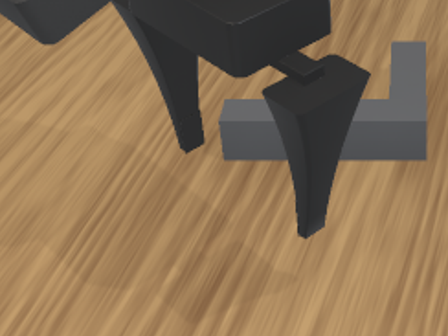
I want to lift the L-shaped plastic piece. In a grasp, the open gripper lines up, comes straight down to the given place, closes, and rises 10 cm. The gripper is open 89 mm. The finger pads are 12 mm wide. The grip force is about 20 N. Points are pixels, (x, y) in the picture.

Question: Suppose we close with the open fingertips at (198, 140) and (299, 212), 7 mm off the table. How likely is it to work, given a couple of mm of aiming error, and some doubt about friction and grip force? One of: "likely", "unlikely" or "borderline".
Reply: unlikely
